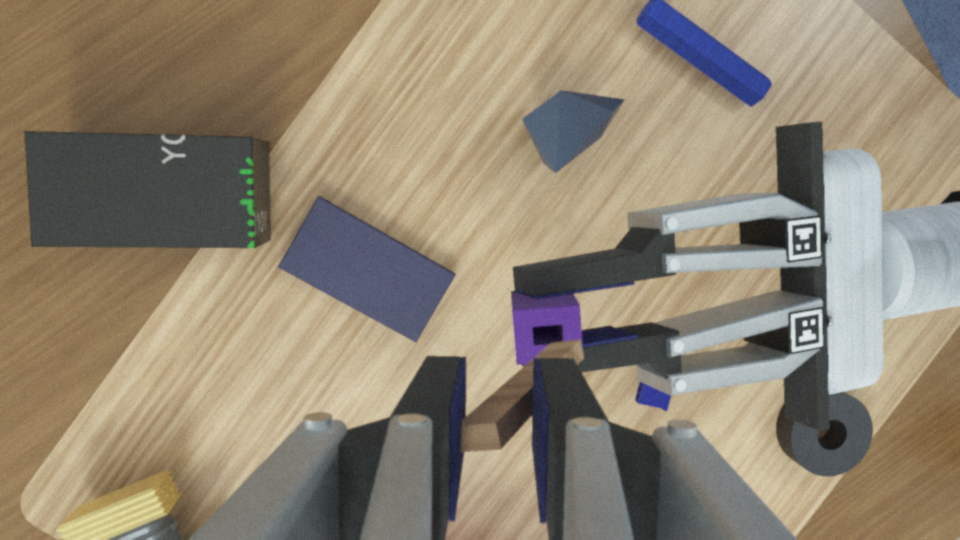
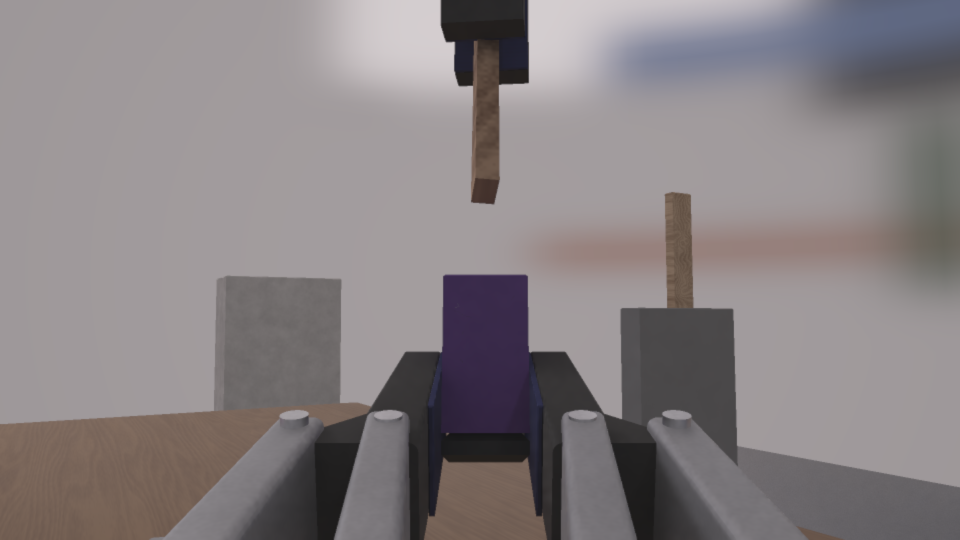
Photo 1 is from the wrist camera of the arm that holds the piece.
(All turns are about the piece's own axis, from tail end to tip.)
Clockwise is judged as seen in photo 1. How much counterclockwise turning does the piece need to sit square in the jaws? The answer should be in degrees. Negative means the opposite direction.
-13.2
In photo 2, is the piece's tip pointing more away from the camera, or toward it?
toward
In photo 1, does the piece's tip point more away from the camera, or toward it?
away
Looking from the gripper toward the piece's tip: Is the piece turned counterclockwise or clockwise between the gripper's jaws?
counterclockwise
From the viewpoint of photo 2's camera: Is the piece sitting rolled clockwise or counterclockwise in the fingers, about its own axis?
clockwise
